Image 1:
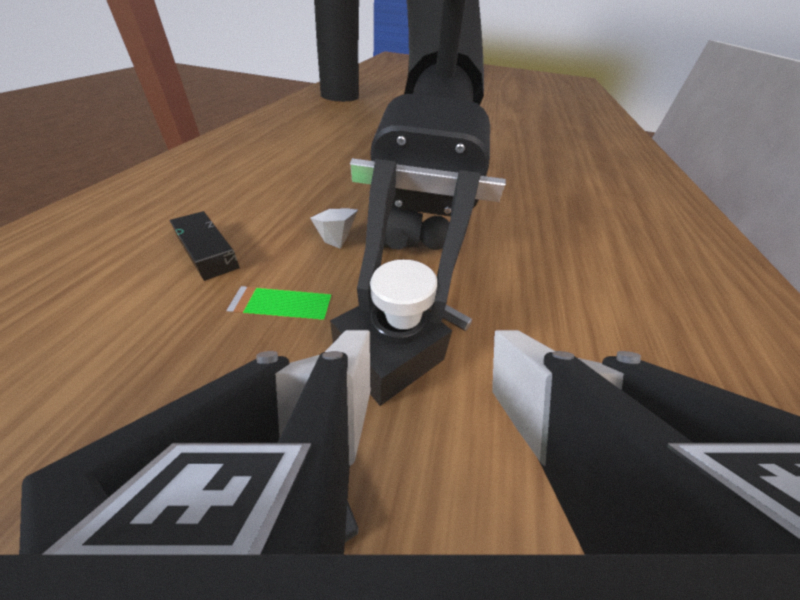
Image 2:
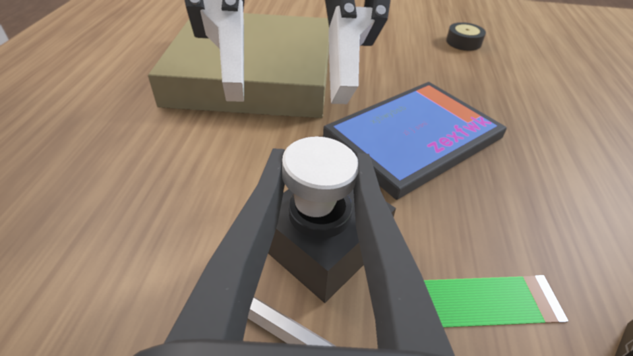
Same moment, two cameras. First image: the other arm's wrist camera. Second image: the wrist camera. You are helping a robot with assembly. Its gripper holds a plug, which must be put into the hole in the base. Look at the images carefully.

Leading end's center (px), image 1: (403, 316)
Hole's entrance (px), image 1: (398, 315)
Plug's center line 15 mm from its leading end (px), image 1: (403, 294)
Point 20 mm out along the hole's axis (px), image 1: (401, 286)
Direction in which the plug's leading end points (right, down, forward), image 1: [0.01, 0.72, 0.70]
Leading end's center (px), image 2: (314, 201)
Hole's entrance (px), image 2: (320, 204)
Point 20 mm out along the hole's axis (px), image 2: (322, 170)
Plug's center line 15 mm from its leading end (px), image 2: (318, 177)
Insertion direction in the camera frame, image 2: [-0.03, 0.71, 0.70]
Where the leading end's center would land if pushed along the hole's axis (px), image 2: (314, 203)
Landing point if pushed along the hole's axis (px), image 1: (403, 317)
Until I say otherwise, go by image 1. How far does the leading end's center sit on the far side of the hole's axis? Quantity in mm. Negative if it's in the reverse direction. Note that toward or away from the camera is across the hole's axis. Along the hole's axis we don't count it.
-0.8
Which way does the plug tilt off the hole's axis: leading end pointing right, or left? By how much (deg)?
Right, 5 degrees
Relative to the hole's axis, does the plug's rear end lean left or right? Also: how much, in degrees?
Left, 5 degrees
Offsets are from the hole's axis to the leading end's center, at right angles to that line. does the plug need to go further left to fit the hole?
yes
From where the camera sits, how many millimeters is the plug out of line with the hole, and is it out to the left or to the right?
2.7 mm, to the right
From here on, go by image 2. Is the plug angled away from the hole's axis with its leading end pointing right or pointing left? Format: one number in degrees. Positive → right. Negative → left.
-5
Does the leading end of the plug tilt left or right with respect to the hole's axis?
Left
